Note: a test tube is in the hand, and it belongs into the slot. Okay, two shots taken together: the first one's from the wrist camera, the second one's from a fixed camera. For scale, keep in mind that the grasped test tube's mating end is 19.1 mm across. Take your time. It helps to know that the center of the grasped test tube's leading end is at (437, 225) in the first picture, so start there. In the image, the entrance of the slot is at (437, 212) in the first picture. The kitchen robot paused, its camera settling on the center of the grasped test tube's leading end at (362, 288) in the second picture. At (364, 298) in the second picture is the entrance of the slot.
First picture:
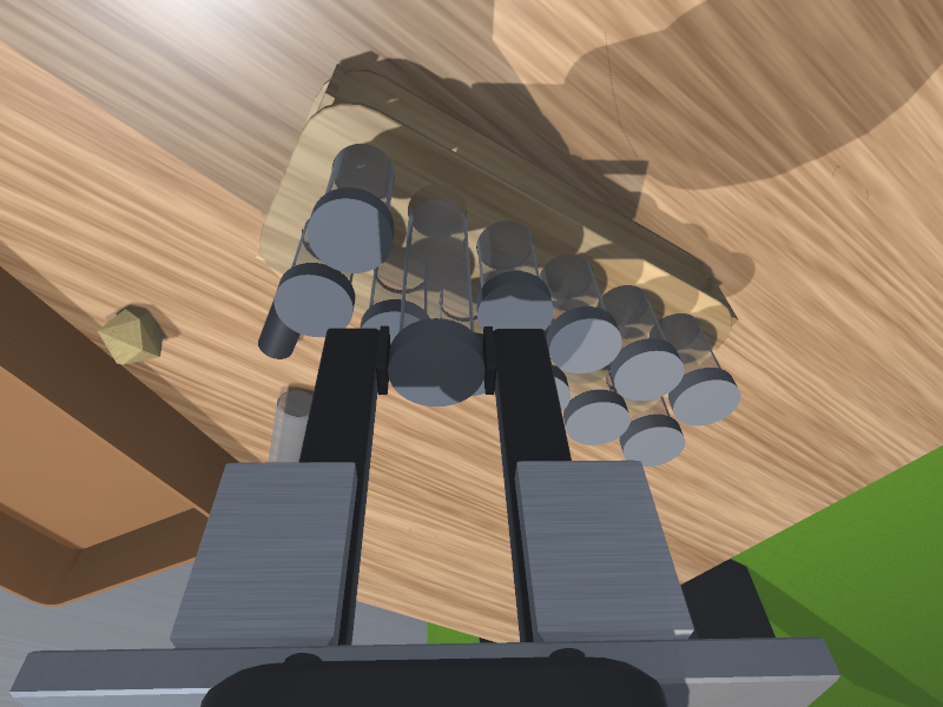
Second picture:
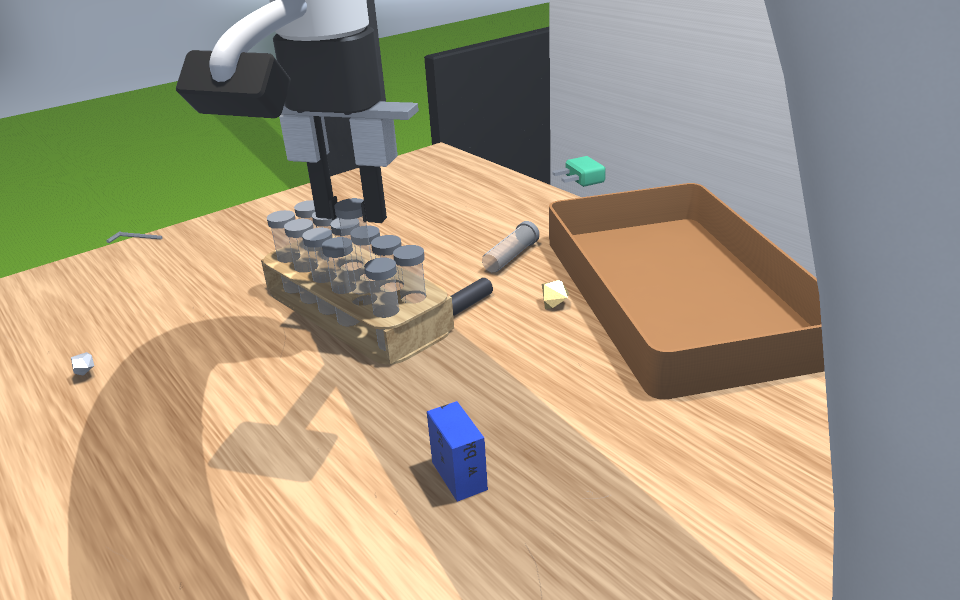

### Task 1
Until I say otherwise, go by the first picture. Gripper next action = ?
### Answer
It's lined up and straight, so guide it straight in.
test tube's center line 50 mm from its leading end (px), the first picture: (436, 321)
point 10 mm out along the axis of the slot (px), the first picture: (437, 227)
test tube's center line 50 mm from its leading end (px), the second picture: (354, 229)
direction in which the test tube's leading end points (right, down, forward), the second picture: [0.05, 0.86, 0.51]
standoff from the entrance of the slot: 9.1 mm
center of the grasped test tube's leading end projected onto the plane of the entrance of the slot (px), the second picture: (364, 298)
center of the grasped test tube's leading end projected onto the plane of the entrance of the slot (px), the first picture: (437, 211)

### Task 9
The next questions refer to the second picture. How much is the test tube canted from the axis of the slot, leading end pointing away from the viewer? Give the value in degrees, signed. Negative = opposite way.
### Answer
0
